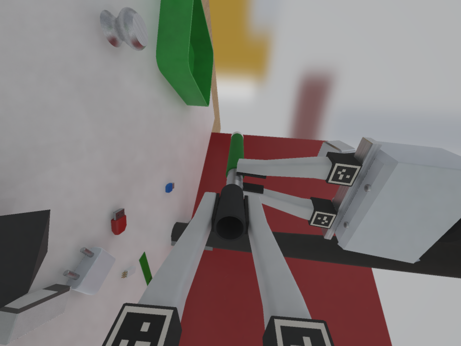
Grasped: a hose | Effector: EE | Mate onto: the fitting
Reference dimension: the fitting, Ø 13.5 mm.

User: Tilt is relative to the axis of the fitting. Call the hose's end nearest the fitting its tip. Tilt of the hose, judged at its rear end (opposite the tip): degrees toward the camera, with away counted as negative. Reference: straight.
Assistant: 12°

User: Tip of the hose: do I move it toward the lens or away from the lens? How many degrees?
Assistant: Toward the lens, 12°

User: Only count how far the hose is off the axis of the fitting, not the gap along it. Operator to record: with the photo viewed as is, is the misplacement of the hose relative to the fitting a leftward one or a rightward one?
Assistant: Leftward
